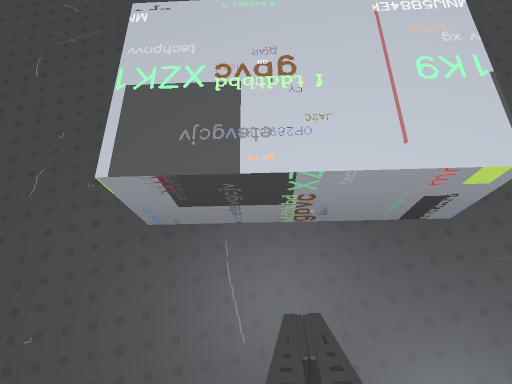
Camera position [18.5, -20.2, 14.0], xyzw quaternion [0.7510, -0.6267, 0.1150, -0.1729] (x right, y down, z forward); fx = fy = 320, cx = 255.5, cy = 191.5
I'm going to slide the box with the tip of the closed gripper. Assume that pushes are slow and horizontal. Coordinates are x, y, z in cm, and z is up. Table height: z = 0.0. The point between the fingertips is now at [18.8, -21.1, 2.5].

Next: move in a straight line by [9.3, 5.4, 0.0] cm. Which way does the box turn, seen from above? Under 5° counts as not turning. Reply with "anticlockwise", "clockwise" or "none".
clockwise

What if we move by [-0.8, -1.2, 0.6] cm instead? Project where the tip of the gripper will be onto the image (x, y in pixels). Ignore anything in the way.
[339, 367]
